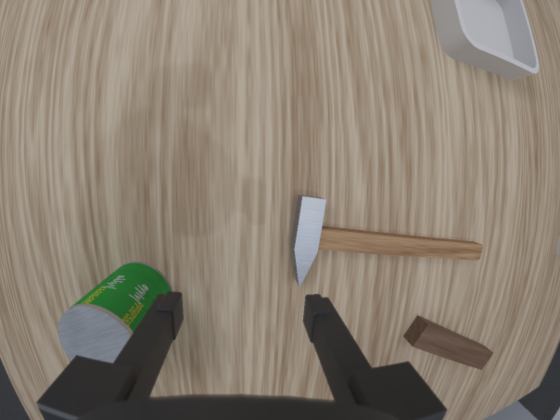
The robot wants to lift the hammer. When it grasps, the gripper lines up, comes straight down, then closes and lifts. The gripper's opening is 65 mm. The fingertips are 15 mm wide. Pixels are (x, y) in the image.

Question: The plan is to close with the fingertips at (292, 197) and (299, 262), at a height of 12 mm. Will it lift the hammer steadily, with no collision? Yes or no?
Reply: No
